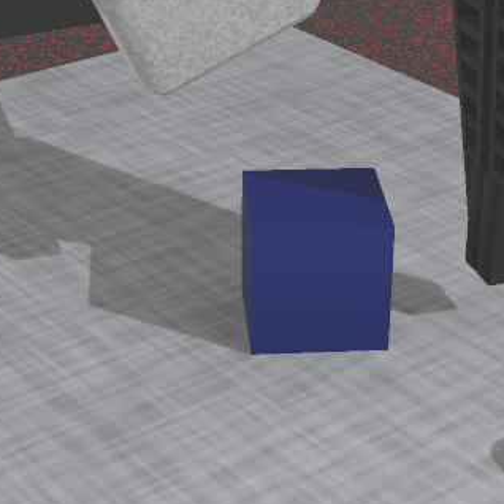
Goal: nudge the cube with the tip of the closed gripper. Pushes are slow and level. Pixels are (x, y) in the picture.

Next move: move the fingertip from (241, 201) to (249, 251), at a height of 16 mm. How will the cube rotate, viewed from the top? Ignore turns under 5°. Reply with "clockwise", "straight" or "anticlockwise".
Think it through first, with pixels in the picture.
In the picture, it goes mostly down.
The center of mass is at (314, 259).
The push's line passes left of the center of mass.
Pushing down, left of the center of mass, turns it counterclockwise.
Answer: anticlockwise
